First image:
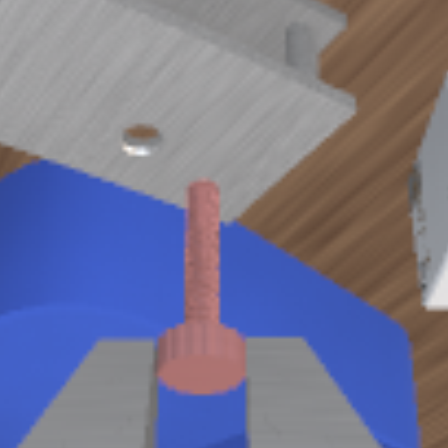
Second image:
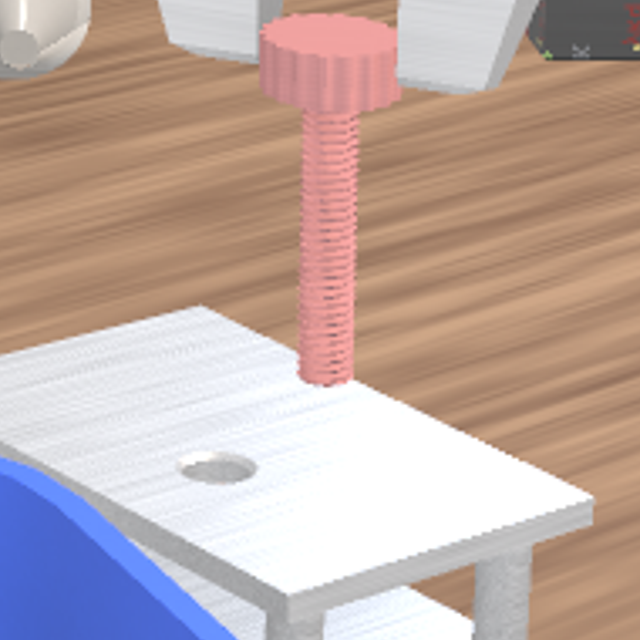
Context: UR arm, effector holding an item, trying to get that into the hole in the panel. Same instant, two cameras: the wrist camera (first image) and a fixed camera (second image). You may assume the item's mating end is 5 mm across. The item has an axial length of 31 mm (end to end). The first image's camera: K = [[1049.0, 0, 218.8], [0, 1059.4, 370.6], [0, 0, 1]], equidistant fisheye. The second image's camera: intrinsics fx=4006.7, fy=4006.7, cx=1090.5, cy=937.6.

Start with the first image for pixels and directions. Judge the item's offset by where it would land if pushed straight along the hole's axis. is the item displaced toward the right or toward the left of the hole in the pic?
toward the right
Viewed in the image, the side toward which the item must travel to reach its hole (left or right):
Left
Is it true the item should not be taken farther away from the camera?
No
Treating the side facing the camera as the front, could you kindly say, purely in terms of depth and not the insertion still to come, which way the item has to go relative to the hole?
Toward the back
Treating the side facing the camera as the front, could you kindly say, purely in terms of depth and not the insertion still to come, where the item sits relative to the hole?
In front of it
